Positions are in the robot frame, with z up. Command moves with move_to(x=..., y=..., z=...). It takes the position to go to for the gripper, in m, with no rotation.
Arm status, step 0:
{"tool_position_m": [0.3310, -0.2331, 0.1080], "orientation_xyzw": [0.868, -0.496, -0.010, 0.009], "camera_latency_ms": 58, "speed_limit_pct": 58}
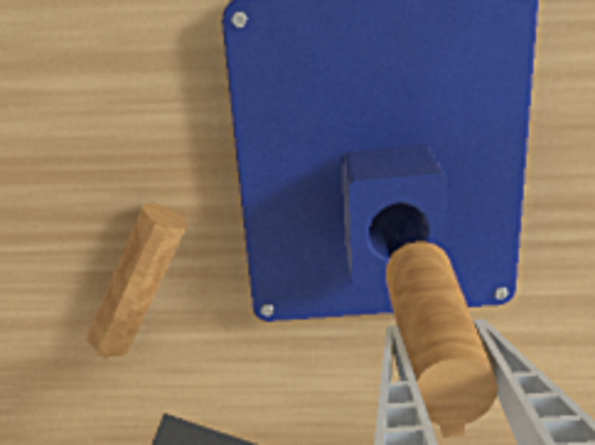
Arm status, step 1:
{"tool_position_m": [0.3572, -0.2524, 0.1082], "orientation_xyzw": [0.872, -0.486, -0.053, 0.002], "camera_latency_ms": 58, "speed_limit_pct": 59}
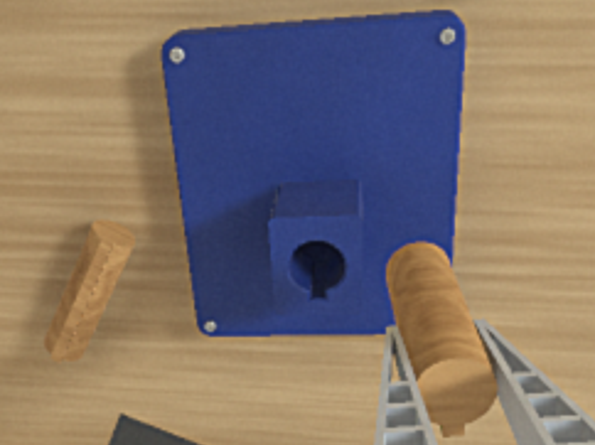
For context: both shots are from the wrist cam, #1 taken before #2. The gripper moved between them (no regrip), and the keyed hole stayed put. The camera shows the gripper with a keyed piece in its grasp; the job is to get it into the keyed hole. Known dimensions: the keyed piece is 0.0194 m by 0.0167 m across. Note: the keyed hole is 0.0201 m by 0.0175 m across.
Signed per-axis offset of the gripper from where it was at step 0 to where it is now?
[0.0262, -0.0193, 0.0002]
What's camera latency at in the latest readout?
58 ms
